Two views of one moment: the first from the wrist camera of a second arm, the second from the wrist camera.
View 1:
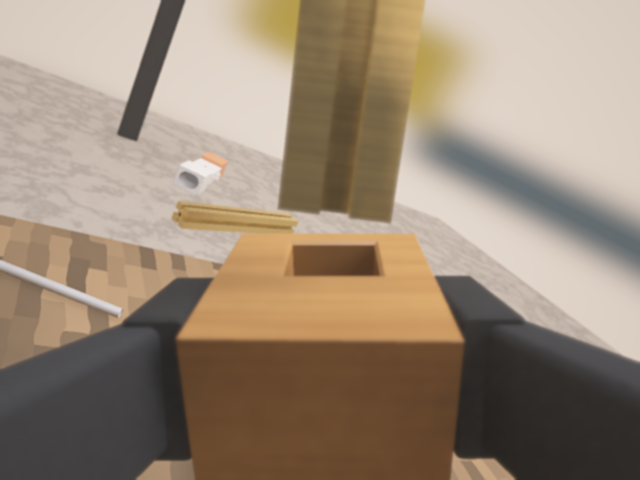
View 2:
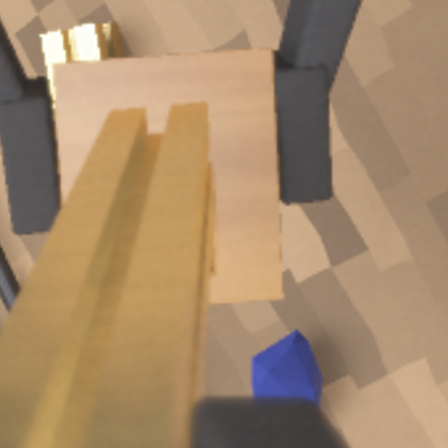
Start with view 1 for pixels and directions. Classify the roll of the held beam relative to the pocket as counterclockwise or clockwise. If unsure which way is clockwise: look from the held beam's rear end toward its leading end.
Counterclockwise
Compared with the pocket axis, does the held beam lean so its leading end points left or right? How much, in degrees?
8° left
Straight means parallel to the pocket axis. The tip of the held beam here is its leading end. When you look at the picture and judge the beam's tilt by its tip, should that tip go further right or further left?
The tip should go further right.
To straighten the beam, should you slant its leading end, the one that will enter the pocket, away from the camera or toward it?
away
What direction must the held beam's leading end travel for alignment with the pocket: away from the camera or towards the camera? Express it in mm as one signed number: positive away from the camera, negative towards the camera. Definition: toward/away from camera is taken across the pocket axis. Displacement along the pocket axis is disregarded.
13.1
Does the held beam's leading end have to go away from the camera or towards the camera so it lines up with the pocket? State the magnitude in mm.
13.1 mm away
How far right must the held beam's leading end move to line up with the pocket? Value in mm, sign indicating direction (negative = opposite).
-0.2
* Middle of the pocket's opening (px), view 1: [332, 256]
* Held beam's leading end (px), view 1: [332, 209]
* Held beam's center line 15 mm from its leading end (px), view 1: [346, 104]
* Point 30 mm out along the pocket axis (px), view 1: [331, 83]
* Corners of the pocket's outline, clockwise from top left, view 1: [292, 242], [374, 241], [380, 275], [282, 274]
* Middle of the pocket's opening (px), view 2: [164, 227]
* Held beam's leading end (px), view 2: [162, 153]
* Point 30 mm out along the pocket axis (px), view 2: [179, 252]
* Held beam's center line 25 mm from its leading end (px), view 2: [152, 194]
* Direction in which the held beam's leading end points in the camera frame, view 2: [0.11, -0.34, 0.94]
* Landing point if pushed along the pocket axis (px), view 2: [157, 149]
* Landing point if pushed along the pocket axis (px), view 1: [333, 287]
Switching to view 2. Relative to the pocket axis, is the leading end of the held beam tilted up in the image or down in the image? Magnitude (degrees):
9° up
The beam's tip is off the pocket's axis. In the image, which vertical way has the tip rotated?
Up
